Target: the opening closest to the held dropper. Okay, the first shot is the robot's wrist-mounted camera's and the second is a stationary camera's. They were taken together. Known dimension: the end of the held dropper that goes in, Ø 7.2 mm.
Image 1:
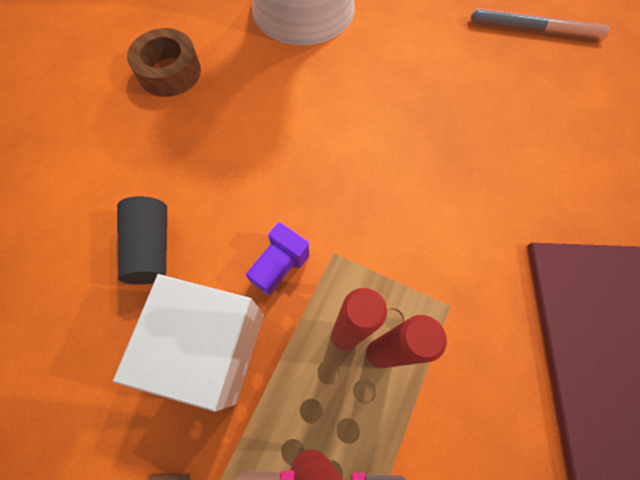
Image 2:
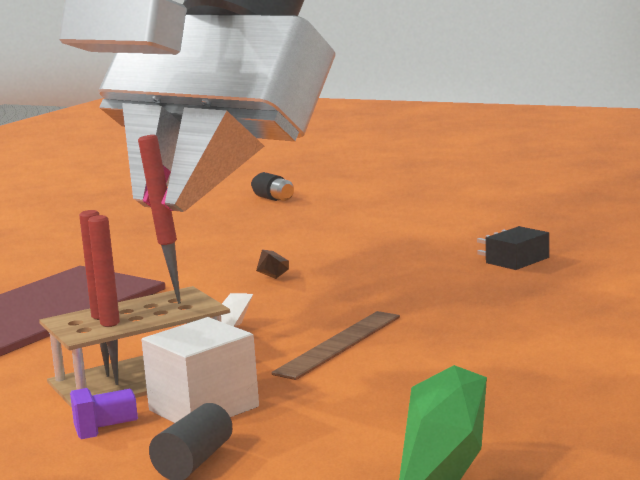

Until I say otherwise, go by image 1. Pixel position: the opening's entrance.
[292, 452]
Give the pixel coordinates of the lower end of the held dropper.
[301, 450]
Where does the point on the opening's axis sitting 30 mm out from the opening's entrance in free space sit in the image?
[285, 476]
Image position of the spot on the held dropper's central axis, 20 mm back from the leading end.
[306, 462]
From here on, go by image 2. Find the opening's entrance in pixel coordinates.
[185, 307]
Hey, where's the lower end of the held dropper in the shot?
[179, 303]
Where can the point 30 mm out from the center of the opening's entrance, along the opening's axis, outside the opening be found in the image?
[179, 250]
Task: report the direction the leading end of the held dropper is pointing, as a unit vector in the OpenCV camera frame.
[0.16, 0.96, 0.24]
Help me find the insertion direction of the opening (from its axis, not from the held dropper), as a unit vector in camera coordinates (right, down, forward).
[0.06, 0.96, 0.27]
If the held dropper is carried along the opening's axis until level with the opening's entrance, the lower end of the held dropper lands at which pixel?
[179, 307]
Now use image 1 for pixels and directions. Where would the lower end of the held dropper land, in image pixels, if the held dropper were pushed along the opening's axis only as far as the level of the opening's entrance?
[301, 449]
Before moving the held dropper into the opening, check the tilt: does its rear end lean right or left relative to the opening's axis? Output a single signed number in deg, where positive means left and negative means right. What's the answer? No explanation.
-6
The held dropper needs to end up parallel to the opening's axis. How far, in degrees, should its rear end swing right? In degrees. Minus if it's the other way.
-6
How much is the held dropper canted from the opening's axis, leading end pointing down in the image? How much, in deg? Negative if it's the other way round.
1
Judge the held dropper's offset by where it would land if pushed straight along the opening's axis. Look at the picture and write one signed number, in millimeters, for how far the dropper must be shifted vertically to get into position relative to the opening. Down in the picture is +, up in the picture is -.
+1 mm
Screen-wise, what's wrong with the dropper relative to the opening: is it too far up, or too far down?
It's too far up on the screen.
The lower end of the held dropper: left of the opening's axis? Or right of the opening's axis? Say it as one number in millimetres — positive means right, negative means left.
3
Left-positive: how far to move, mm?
3 mm
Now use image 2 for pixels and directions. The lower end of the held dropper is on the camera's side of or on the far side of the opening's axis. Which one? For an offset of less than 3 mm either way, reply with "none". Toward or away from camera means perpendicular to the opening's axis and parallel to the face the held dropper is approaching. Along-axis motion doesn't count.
none
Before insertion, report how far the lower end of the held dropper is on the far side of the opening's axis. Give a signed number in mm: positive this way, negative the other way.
1
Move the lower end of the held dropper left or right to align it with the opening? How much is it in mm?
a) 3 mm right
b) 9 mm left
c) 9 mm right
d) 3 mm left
a
